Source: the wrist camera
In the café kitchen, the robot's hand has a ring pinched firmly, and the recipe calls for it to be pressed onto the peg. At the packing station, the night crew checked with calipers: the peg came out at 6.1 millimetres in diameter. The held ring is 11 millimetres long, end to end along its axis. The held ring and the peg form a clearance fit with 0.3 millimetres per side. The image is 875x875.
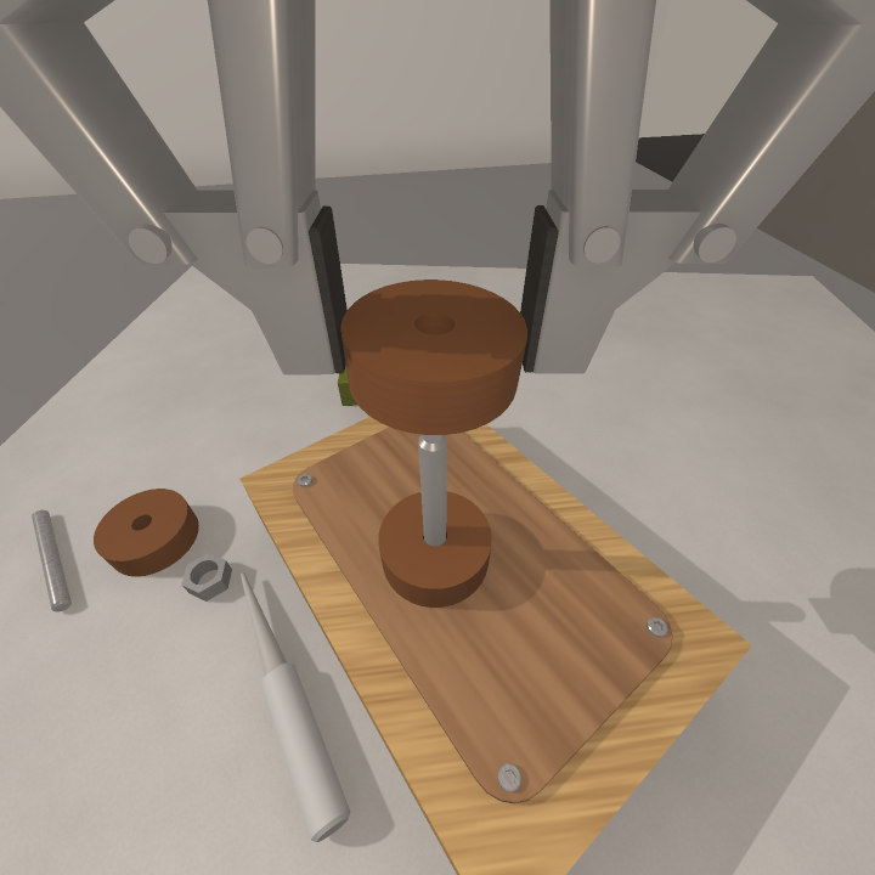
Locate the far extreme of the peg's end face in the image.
(432, 430)

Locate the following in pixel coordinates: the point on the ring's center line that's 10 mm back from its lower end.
(434, 329)

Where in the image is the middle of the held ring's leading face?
(433, 376)

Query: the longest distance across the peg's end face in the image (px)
18 px

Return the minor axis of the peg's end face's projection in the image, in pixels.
13 px

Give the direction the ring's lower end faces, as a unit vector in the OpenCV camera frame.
[-0.03, 0.69, 0.72]

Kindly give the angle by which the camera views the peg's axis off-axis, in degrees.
45°

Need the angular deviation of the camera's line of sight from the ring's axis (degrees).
52°

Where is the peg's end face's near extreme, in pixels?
(432, 443)

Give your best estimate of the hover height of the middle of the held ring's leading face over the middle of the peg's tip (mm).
16.2 mm

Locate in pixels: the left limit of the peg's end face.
(423, 437)

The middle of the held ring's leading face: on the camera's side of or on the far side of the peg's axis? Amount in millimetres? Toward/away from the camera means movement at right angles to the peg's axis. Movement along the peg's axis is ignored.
camera's side, 0.4 mm

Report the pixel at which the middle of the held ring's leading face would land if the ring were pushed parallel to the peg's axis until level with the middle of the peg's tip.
(434, 438)

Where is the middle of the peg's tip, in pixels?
(432, 437)
